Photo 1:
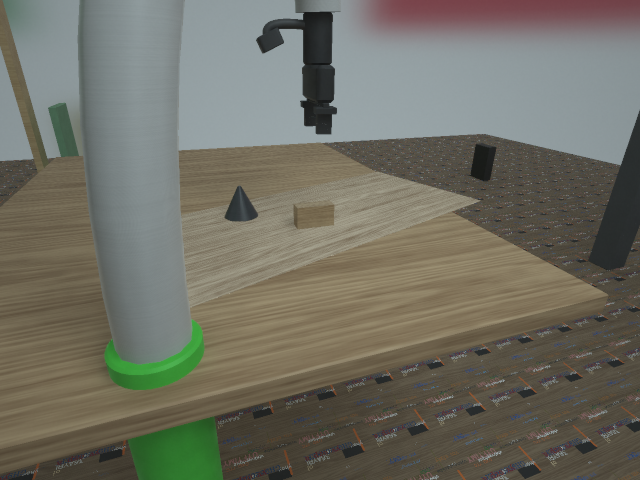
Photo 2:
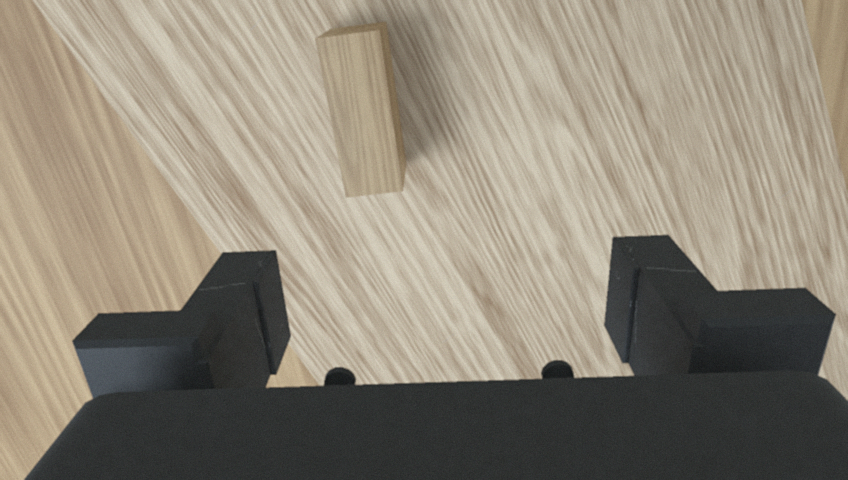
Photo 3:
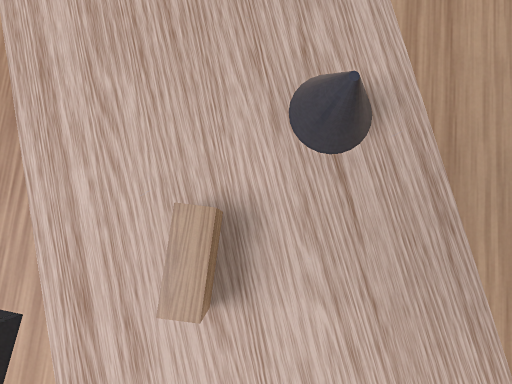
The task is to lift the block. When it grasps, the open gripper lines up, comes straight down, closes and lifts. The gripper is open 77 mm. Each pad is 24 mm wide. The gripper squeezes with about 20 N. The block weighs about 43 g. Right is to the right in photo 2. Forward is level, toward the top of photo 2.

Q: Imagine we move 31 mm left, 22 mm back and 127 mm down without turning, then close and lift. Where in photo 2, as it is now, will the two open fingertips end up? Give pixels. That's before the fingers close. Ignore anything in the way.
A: [284, 194] and [454, 186]

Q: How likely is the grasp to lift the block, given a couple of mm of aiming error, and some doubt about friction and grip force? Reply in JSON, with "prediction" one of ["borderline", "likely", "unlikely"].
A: {"prediction": "borderline"}

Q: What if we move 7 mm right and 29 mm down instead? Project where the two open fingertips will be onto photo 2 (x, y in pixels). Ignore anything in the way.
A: [331, 243] and [604, 232]

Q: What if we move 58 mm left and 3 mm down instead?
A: [51, 286] and [363, 274]

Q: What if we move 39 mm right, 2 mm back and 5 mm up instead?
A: [445, 313] and [781, 301]

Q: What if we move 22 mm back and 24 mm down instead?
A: [310, 317] and [575, 308]

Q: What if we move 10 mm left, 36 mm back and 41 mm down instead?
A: [292, 325] and [526, 316]

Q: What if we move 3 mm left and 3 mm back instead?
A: [273, 306] and [593, 294]

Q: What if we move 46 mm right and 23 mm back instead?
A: [473, 372] and [780, 362]

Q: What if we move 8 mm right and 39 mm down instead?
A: [340, 228] and [599, 217]
